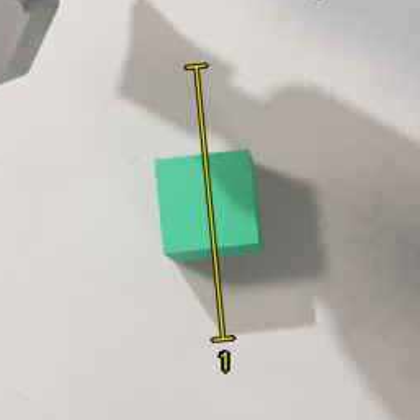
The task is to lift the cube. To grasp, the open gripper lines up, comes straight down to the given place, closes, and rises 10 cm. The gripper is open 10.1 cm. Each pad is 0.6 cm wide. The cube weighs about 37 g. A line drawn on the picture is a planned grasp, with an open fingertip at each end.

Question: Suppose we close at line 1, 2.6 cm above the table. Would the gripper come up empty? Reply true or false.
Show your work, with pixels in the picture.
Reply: Open fingertips: [196, 66] and [223, 339]
Way in: clear.
The fingers overlap it by 0.8 cm from their tips.
Width at the pads: 3.3 cm
Once gripped, the pads press on it head-on.
Weight: about 37 g
Center of mass: [210, 206], 0.1 cm horizontally from the middle of where it's gripped
The pads can hold that.
Answer: false
